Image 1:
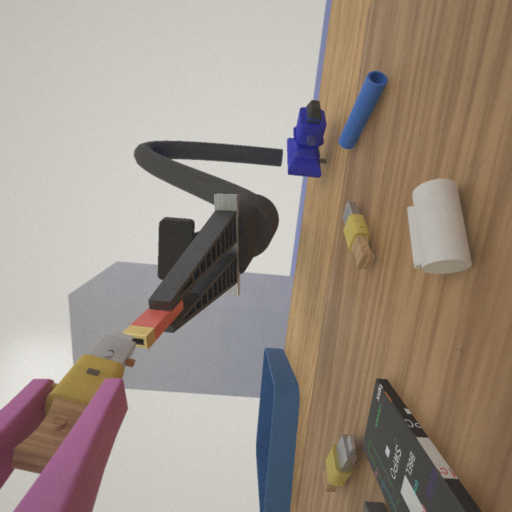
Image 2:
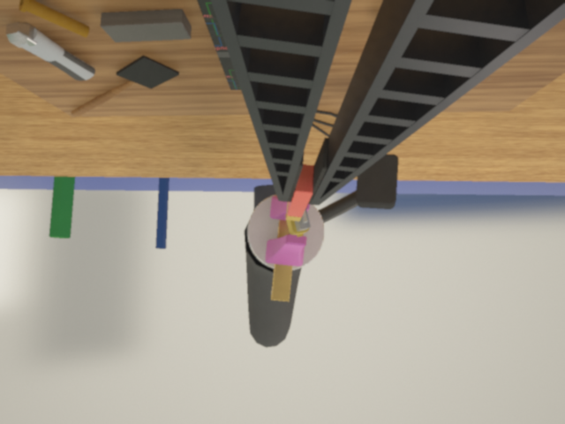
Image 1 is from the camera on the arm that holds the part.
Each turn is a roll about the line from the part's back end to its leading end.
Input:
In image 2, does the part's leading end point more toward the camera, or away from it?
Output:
Toward
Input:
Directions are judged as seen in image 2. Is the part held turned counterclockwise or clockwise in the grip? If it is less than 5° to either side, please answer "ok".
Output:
Counterclockwise
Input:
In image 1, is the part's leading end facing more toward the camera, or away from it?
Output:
Away
